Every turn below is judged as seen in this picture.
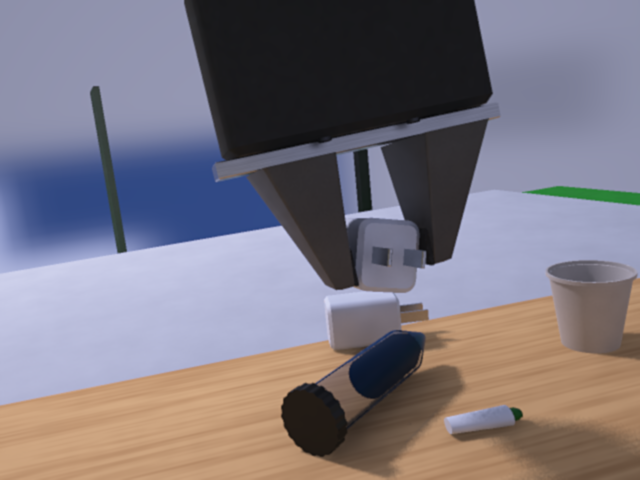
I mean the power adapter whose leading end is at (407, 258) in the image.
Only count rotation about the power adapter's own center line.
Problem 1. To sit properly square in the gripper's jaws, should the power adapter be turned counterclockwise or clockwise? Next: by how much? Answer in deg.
Counterclockwise, 18°
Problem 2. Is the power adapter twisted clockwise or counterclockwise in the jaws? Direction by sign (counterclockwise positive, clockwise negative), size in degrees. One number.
-18
